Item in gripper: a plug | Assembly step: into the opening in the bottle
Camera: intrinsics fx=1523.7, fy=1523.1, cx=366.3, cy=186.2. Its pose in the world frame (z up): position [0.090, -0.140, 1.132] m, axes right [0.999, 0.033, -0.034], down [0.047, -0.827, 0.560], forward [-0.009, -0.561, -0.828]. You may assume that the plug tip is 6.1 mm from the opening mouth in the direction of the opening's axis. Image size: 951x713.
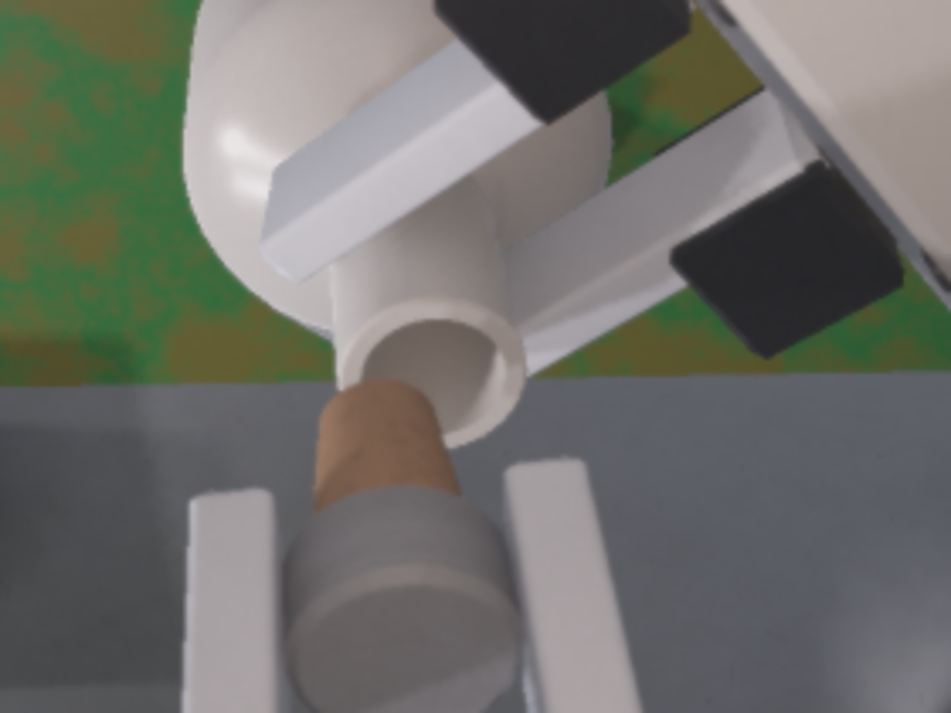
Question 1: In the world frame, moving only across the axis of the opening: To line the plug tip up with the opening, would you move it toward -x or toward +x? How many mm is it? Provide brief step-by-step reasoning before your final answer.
Move to the right ≈ 5.5 mm, along [0.99, 0.14, -0.10]
Move further from the camera ≈ 0.2 mm, along [0.15, -0.99, 0.06]
x: 5.5 × 0.99 + 0.2 × 0.15 = 5.5 mm
So: 5.5 mm +x

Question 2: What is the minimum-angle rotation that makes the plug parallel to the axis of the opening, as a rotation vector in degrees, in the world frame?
[0, -1, 0]

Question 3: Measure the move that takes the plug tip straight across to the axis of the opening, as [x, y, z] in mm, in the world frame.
[5.5, 0.5, -0.5]

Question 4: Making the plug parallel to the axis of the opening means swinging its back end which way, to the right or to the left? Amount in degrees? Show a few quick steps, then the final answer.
Tip at [378, 425]
20 mm back along its center line: [397, 588]
If it were straight, that would be at [394, 587]
The difference has a component of 3.4 px to the right
At about 12.74 px/mm, that's 3.4 / 12.74 = 0.3 mm
Its back end leans asin(0.3 / 20) = 1° that way, so its tip points to the left
So: 1° left

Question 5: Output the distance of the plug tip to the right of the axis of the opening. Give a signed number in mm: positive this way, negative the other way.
-5.5

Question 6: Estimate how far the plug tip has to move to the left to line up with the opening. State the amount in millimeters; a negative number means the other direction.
-5.5
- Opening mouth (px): [433, 378]
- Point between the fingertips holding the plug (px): [392, 521]
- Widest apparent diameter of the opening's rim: 146 px
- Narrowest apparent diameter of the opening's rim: 116 px
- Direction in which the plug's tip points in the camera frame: [-0.07, -0.50, 0.86]
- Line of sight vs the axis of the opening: 38°
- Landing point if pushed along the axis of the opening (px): [374, 383]
